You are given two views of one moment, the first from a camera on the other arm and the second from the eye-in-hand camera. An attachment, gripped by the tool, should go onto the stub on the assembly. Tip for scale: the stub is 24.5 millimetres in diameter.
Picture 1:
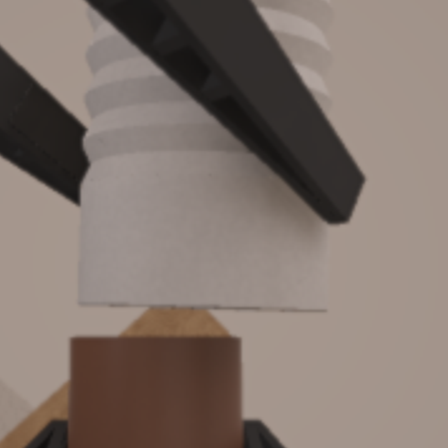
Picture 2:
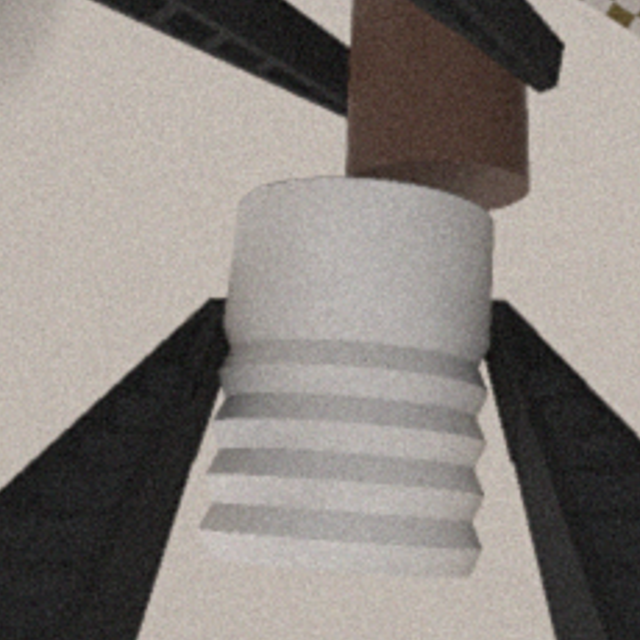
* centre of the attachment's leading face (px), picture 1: [201, 308]
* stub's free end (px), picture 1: [155, 337]
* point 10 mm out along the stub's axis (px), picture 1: [155, 266]
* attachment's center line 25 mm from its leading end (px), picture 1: [206, 125]
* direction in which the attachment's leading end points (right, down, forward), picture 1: [-0.03, 1.00, -0.05]
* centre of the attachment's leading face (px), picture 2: [366, 216]
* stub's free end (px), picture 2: [436, 189]
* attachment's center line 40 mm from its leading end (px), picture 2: [340, 541]
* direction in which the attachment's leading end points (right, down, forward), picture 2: [0.07, -0.94, 0.34]
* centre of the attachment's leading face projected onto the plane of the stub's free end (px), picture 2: [367, 189]
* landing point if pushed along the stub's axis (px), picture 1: [201, 336]
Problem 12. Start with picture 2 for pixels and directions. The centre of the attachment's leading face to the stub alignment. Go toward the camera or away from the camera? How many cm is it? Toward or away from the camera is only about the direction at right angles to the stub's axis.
toward, 0.05 cm
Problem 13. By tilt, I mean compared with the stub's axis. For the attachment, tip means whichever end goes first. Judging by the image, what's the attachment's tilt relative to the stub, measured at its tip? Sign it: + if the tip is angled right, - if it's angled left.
2.8°
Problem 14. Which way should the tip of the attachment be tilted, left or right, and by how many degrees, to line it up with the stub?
Left, 2.8 degrees
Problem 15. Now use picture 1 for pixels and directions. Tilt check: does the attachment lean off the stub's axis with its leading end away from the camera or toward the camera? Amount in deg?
away, 2.2°
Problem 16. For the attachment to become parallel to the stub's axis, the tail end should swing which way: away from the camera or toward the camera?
away
